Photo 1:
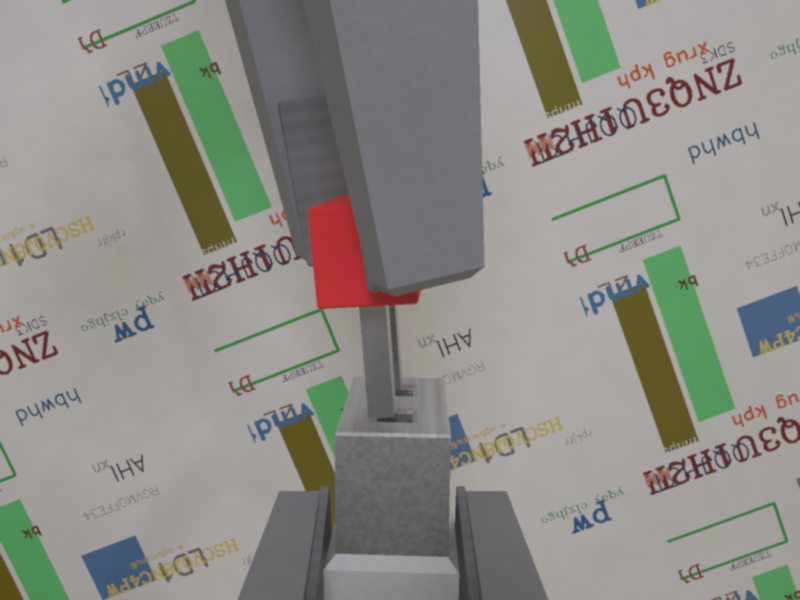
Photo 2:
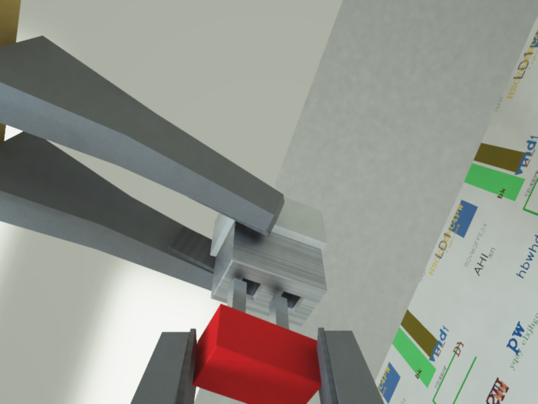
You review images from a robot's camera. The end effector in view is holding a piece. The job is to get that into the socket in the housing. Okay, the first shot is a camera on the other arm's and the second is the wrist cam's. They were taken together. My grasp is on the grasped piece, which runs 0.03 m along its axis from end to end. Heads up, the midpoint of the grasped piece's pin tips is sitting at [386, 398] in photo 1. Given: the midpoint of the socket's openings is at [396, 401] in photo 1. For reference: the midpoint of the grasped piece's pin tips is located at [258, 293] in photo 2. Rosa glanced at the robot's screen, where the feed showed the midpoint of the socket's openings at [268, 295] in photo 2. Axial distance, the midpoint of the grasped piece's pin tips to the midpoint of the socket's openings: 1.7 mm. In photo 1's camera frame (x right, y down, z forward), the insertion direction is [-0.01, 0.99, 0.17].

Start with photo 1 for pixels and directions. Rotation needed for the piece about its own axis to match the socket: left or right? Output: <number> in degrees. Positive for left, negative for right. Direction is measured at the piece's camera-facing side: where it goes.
-3

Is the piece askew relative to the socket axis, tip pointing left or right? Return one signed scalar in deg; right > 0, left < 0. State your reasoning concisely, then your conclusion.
Tip at [386, 398]
10 mm back along its center line: [381, 333]
If it were straight, that would be at [387, 332]
The difference has a component of 5.6 px left
At about 6.85 px/mm, that's 5.6 / 6.85 = 0.8 mm
Its back end leans asin(0.8 / 10) = 5° that way, so its tip points right
=> 5

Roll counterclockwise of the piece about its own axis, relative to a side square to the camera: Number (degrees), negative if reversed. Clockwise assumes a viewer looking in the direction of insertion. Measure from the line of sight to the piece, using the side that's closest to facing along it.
-7

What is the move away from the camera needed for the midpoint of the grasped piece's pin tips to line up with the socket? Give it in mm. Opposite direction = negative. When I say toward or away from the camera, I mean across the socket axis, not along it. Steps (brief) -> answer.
Photo 1: tip at [386, 398], socket at [396, 401]
Photo 2: tip at [258, 293], socket at [268, 295]
Let g be the gap along the axis, d the offset away from photo 1's camera, and s the offset to the right in photo 1
s ≈ -1.4 mm
In photo 1 it looks 0.4 mm out along the axis: 0.95 g + 0.31 d = 0.4
In photo 2 it looks -2.8 mm across the axis (right is positive): 0.92 d - 0.39 s = -2.8
Solving: g = 1.6 mm, d = -3.6 mm
=> 3.6

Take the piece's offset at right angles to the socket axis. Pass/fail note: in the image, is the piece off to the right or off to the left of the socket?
Off to the left

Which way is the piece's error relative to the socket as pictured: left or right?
Left

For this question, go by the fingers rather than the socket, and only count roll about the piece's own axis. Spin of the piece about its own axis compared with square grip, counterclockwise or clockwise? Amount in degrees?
clockwise, 27°
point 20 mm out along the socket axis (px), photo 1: [397, 273]
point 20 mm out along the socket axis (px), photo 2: [269, 357]
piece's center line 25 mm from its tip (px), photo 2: [257, 367]
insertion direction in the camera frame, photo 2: [0.00, -0.56, 0.83]
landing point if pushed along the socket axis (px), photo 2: [258, 288]
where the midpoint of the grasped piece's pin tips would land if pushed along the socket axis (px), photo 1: [386, 409]

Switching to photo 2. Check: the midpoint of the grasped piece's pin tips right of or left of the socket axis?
left
